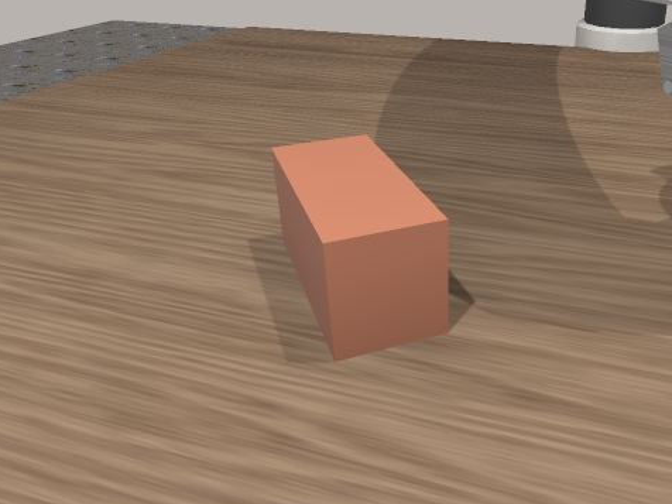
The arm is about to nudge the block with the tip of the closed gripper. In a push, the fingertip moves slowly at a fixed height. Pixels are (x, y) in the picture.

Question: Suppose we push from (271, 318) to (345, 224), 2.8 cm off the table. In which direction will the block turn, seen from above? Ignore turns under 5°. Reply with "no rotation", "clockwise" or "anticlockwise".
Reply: anticlockwise
